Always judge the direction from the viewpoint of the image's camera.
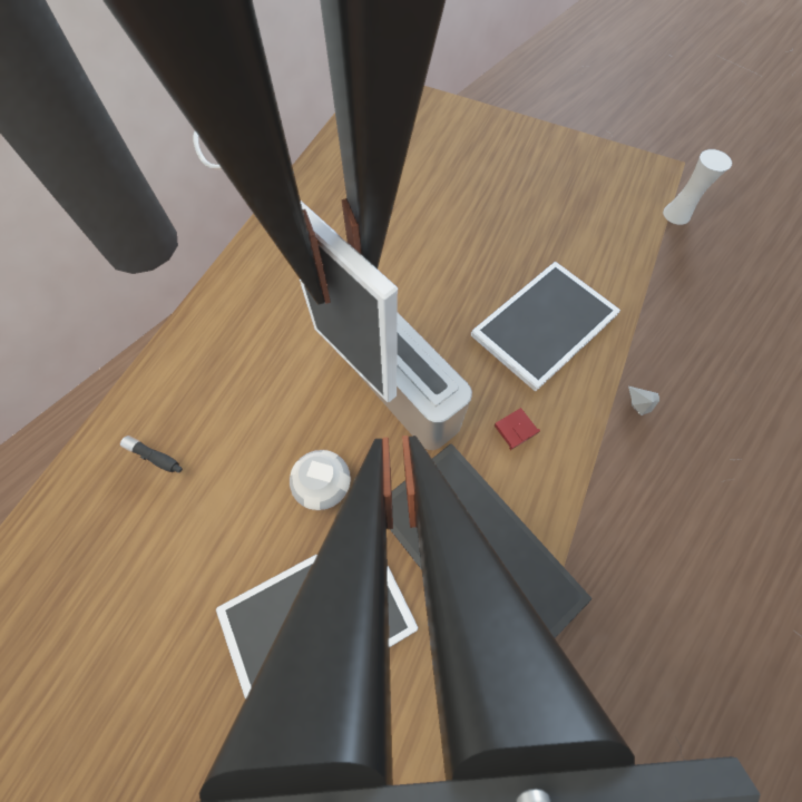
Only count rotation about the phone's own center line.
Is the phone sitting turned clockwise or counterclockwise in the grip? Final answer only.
Counterclockwise

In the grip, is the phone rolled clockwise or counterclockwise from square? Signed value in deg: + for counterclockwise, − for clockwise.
24
